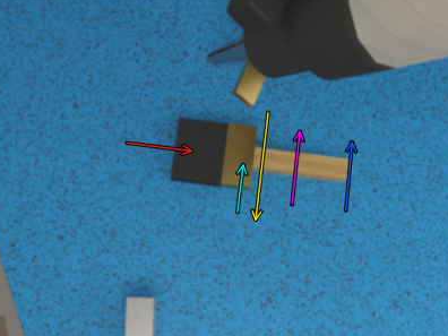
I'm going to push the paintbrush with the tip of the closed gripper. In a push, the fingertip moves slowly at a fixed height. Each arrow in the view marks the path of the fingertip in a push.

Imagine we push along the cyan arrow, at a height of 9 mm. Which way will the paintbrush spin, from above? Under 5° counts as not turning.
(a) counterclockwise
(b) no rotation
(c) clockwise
b
